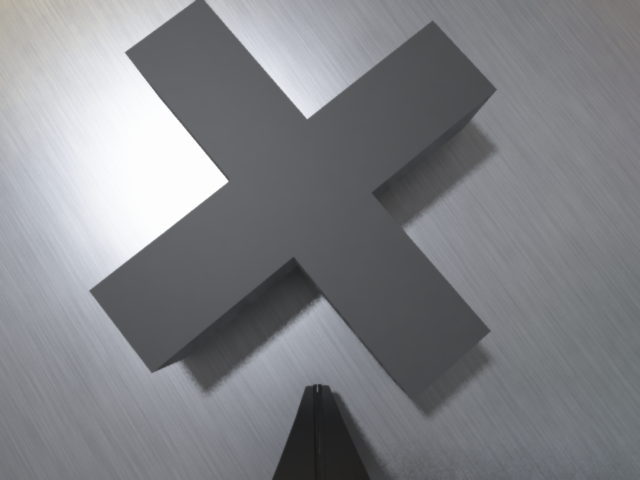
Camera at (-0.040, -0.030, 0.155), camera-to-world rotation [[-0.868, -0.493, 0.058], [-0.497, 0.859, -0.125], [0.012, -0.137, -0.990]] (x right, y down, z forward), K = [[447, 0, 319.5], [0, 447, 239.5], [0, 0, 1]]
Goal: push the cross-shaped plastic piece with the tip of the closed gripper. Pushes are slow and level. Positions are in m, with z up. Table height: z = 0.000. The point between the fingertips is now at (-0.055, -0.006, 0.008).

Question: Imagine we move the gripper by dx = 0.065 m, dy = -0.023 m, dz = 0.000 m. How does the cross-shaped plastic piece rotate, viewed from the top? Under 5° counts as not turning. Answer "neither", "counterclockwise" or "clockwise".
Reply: clockwise

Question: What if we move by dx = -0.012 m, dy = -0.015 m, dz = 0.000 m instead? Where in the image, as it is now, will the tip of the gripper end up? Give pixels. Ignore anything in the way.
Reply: (374, 370)

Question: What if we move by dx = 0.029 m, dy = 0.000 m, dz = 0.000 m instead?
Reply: (238, 345)

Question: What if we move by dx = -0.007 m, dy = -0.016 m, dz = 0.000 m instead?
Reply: (359, 359)
